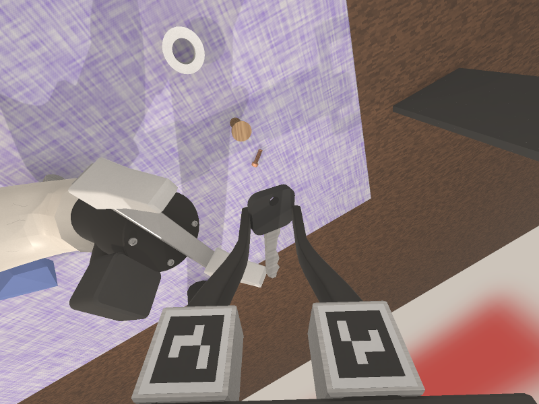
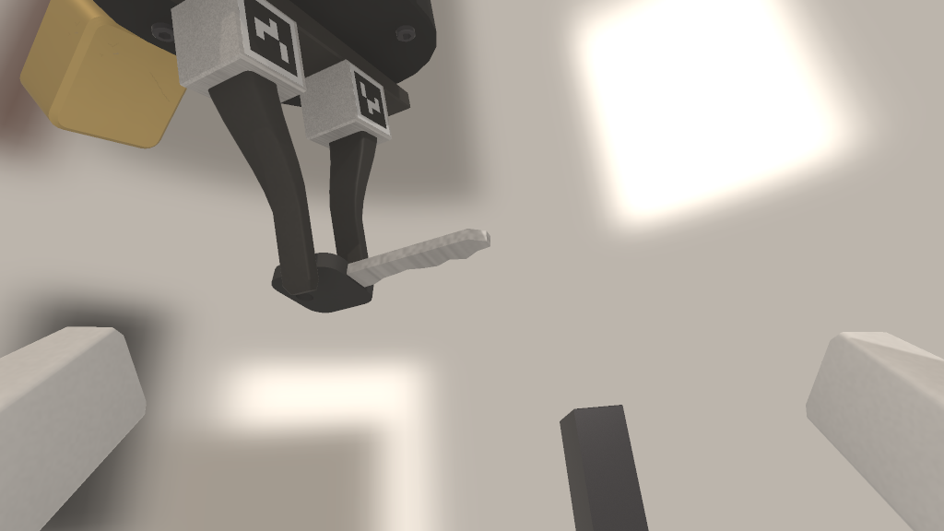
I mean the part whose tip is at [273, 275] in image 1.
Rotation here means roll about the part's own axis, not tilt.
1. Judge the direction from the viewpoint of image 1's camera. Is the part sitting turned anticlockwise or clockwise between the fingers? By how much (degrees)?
anticlockwise, 27.5°

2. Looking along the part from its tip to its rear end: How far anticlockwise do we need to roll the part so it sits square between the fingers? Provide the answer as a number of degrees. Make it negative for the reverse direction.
27.5
